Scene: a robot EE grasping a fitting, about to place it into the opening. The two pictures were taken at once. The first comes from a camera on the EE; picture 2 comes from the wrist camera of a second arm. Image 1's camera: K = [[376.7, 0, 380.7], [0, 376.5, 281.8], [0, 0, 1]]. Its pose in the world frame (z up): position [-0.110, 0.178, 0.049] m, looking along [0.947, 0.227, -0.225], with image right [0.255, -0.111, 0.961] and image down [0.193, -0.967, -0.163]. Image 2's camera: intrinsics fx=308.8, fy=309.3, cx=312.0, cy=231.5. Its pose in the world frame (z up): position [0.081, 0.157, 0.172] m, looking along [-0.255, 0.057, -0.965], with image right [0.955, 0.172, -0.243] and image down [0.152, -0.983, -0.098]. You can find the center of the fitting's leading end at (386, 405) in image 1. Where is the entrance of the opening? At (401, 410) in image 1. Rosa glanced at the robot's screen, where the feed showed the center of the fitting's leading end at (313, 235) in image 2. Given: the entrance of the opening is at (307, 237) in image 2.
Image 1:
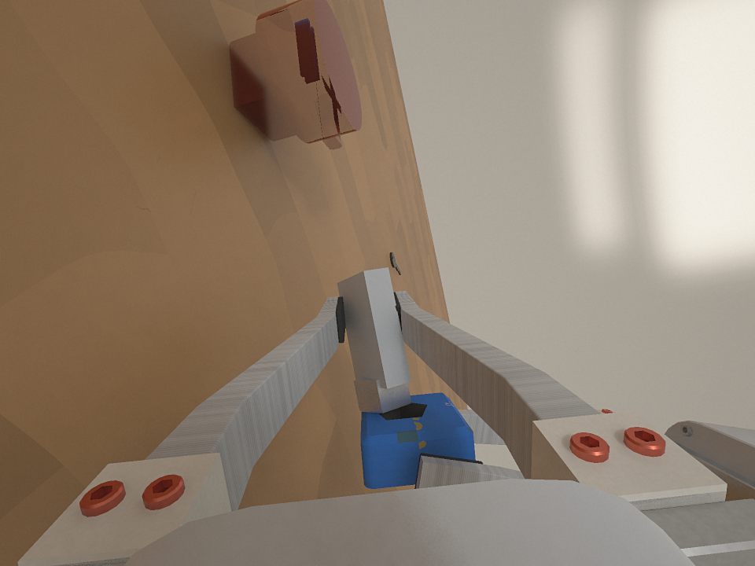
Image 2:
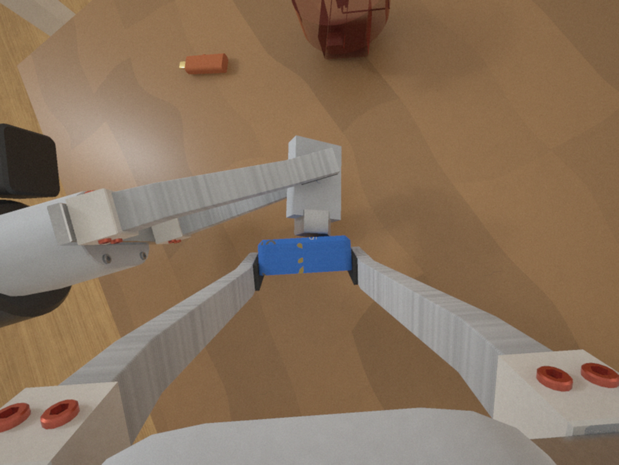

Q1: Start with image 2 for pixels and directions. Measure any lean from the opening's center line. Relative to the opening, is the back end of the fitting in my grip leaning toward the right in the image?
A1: Yes
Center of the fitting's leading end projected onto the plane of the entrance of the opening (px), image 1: (387, 408)
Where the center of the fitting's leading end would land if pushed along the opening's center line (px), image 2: (313, 237)
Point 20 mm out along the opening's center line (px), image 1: (397, 358)
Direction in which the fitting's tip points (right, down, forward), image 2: [-0.02, 0.99, -0.14]
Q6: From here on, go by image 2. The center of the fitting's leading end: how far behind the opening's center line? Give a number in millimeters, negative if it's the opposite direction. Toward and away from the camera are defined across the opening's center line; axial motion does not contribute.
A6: 5.6
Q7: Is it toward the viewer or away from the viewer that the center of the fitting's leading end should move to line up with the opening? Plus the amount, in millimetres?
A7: 5.6 mm toward
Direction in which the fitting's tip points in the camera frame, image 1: [0.20, 0.98, -0.08]
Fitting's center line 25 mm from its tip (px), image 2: (314, 190)
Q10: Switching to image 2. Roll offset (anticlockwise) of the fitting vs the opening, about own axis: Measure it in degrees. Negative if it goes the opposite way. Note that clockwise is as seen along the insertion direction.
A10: 25
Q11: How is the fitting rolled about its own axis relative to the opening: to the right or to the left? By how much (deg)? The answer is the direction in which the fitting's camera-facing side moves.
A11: 25° right
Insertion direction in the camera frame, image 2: [0.06, 1.00, -0.03]
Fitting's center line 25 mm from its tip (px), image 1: (374, 341)
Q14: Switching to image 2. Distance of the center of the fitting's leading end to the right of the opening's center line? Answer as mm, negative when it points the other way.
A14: 3.1
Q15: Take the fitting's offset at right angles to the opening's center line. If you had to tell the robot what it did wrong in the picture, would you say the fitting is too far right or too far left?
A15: I'd say it's too far right.
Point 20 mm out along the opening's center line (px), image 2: (305, 199)
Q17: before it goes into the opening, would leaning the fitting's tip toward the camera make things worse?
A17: yes
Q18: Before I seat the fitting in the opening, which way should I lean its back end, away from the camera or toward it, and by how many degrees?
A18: Toward the camera, by 7 degrees.
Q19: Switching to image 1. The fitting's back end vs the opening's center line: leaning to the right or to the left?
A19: Left
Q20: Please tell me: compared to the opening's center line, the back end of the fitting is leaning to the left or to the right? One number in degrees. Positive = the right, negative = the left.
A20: -7
